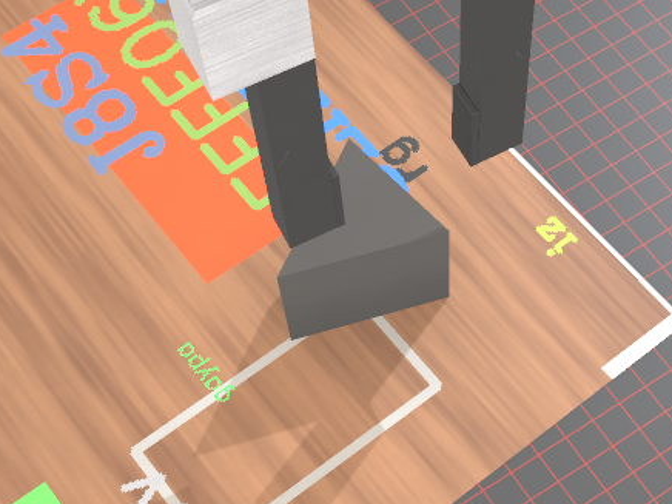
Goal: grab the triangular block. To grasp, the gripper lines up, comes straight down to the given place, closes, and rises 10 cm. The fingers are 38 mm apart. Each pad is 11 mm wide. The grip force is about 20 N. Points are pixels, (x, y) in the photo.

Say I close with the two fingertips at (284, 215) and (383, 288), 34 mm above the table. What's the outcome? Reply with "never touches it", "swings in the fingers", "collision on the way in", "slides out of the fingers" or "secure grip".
secure grip
